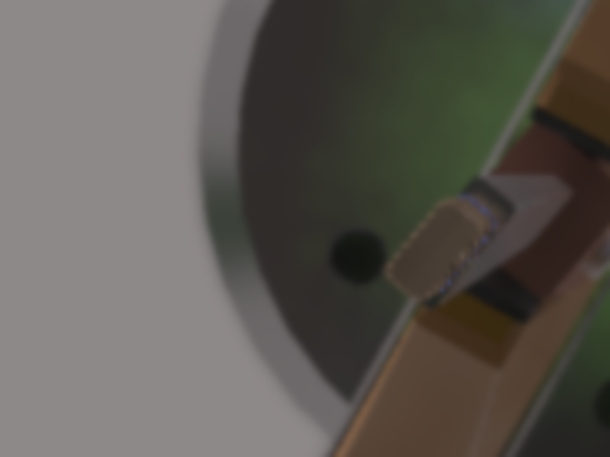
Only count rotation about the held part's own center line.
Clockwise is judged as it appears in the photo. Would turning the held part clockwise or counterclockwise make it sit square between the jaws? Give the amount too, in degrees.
Counterclockwise, 10 deg
